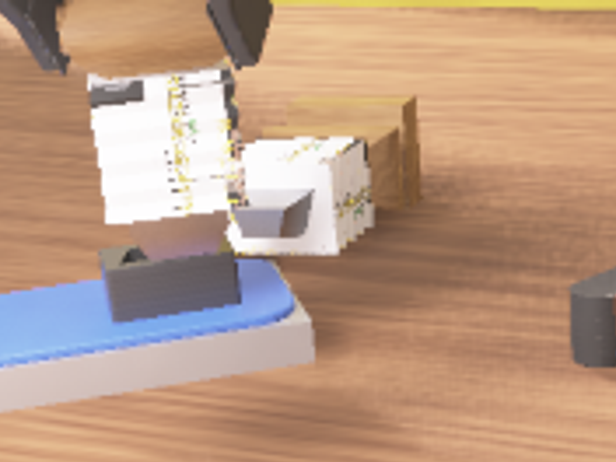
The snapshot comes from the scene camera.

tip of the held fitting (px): (183, 252)
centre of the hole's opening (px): (165, 250)
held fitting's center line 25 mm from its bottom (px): (170, 154)
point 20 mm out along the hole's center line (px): (155, 172)
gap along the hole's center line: 0.2 mm
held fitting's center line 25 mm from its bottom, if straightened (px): (170, 154)
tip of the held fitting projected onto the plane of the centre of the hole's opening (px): (183, 253)

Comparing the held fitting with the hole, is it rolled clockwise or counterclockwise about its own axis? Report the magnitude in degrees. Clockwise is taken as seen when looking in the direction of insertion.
clockwise, 4°

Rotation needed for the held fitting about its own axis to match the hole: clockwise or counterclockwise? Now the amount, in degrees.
counterclockwise, 4°

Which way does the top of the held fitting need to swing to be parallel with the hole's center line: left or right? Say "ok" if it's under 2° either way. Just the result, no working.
ok

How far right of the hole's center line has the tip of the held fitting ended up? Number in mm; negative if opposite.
+4.4

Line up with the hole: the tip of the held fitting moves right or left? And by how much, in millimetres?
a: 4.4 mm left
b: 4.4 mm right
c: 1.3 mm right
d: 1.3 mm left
a

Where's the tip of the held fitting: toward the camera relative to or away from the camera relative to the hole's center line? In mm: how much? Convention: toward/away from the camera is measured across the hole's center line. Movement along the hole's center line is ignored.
Hard to tell from this view: somewhere between 10.0 mm toward and 4.0 mm away. A closer look or another angle would help.
